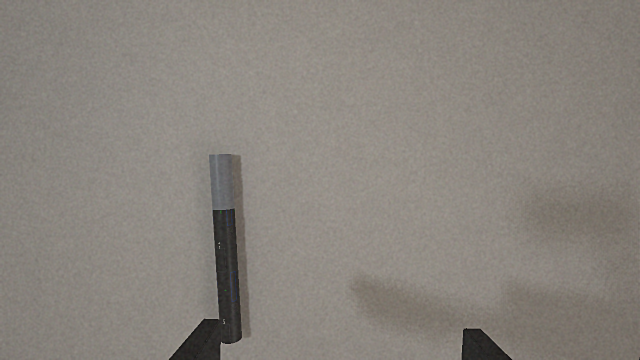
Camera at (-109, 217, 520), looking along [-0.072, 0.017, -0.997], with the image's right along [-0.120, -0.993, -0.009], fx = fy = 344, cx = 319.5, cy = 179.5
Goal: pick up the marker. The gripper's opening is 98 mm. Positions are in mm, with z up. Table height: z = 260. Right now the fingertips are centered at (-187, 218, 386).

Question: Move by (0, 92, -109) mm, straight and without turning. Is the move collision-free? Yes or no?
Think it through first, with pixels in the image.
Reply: Path of the gripper's tip: (341, 344) to (208, 276)
Height above the table: 126 mm to 16 mm
Nothing is in the way.
Answer: Yes

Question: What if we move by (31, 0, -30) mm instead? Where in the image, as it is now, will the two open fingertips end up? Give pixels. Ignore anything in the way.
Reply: (229, 246) and (431, 253)

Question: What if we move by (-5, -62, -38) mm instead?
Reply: (362, 296) and (552, 303)

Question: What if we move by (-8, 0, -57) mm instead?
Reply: (252, 300) and (423, 306)
